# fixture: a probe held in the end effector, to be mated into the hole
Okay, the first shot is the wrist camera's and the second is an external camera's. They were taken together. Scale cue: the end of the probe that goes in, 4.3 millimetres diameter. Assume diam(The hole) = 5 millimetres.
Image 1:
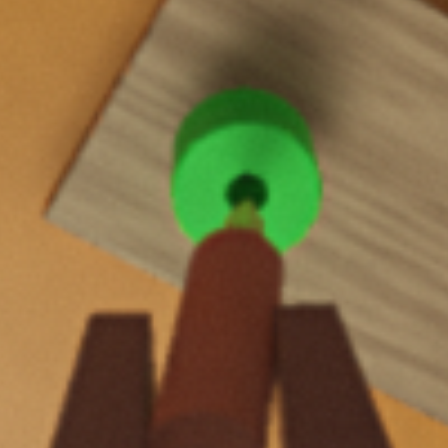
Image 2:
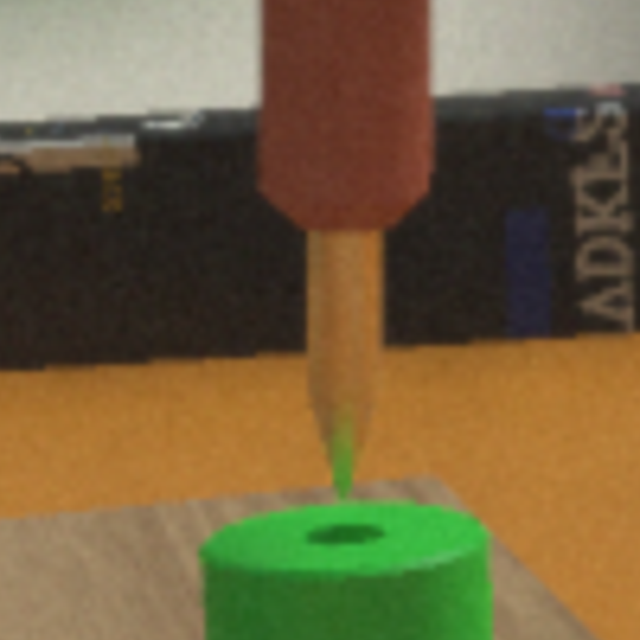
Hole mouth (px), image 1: (246, 194)
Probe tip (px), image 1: (247, 203)
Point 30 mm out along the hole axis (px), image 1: (259, 309)
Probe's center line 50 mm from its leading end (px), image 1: (210, 428)
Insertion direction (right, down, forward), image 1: [-0.01, -0.42, 0.91]
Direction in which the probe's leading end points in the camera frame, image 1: [0.09, -0.42, 0.90]
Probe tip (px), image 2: (343, 496)
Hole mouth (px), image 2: (343, 535)
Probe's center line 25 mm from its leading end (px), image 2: (345, 68)
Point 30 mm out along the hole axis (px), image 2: (311, 16)
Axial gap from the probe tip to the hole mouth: 2.3 mm
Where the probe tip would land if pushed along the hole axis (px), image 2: (345, 534)
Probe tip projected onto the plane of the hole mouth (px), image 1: (246, 195)
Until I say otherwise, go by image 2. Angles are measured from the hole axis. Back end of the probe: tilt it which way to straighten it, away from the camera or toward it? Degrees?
Away from the camera, 4.6°
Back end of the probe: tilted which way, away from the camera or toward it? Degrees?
Toward the camera, 4.6°
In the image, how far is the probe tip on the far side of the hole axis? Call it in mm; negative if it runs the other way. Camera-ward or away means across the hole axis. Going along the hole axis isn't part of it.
0.1
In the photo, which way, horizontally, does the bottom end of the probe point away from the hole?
Left
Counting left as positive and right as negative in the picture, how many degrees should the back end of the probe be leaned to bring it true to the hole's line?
3.7°
